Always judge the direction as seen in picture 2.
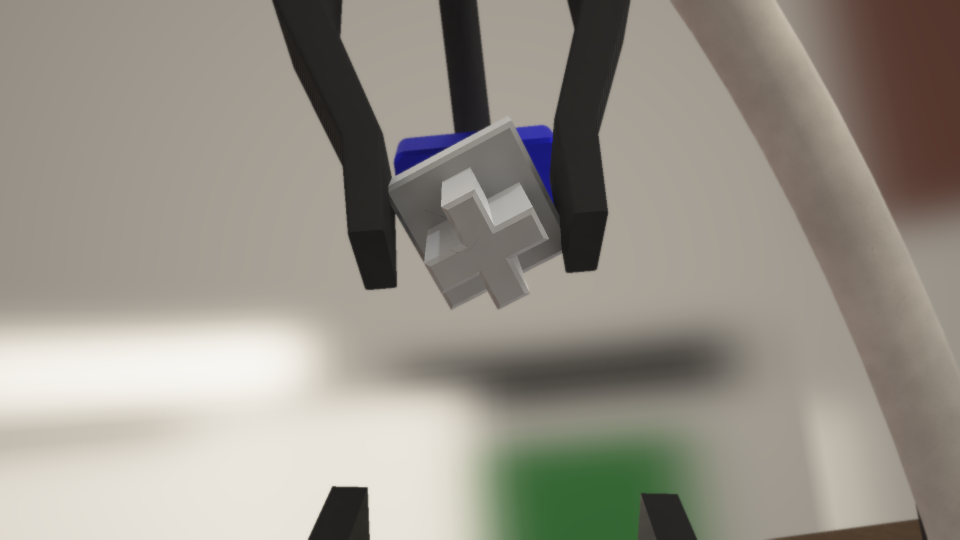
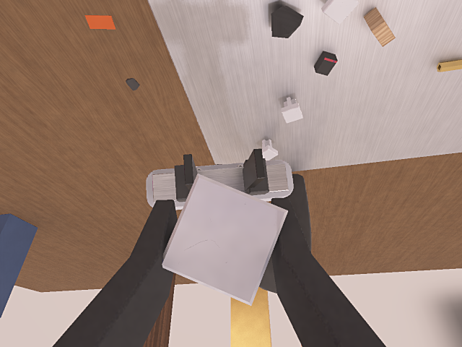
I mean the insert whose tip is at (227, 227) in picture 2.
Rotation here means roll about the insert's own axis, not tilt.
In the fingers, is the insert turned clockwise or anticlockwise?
clockwise
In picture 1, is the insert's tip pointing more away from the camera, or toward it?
toward
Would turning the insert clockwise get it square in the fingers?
no
